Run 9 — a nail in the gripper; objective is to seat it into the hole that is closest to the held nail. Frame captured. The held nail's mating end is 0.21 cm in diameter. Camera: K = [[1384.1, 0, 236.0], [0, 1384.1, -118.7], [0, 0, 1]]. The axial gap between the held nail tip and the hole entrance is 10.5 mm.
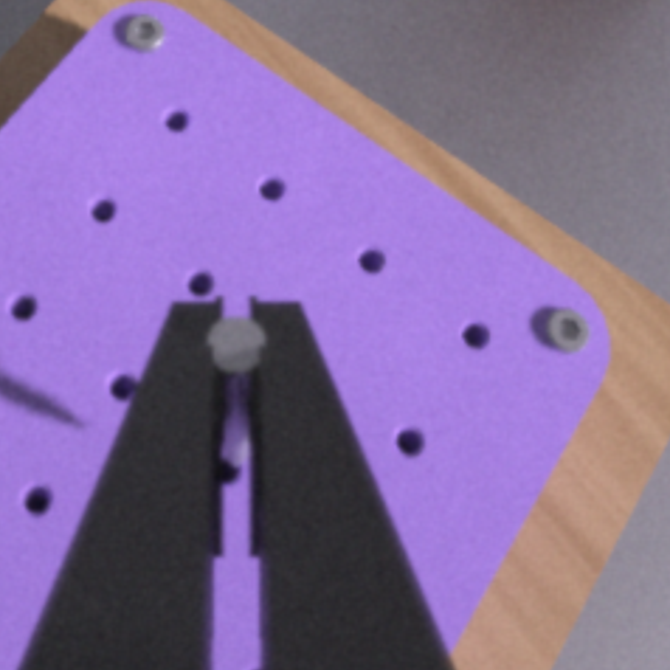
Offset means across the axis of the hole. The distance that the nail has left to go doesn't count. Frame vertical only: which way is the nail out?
Toward the bottom
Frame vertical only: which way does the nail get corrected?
Toward the top
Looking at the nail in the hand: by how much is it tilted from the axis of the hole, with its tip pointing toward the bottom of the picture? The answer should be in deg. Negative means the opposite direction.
9.2
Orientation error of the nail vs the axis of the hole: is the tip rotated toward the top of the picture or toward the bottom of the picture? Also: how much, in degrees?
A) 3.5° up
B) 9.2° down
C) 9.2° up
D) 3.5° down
B
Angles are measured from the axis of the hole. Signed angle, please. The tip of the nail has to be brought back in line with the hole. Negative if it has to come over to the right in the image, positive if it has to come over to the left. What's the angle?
4.4°
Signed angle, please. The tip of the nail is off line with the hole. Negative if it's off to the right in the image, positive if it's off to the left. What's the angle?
-4.4°
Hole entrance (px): [226, 469]
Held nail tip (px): [236, 464]
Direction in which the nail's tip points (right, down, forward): [0.00, 0.67, 0.74]
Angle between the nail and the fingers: 64.5°
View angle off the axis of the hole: 10.7°
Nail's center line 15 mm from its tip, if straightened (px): [250, 430]
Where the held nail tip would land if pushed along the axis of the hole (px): [228, 485]
